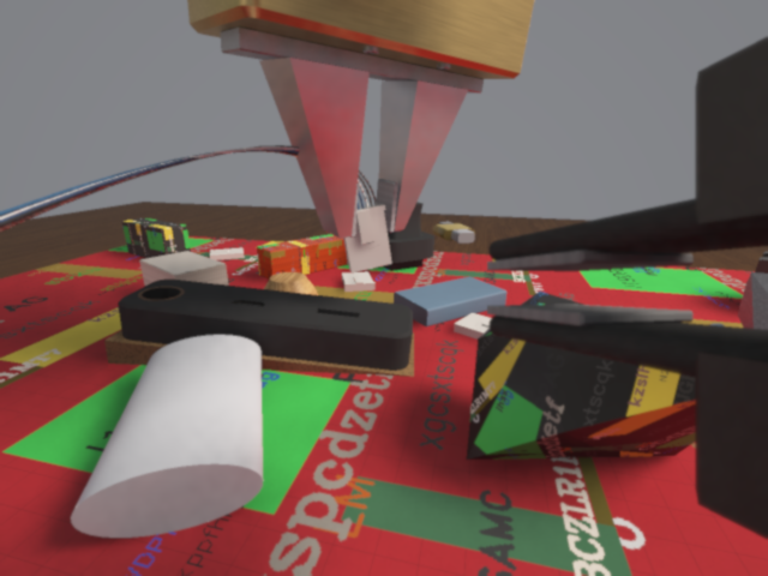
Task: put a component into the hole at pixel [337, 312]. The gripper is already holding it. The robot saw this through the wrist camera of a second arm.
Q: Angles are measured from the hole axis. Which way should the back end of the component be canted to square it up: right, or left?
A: It should be canted right.

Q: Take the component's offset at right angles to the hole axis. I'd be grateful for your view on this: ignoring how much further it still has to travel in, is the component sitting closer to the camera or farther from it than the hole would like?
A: farther

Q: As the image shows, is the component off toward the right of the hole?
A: Yes

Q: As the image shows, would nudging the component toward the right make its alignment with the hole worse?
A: Yes
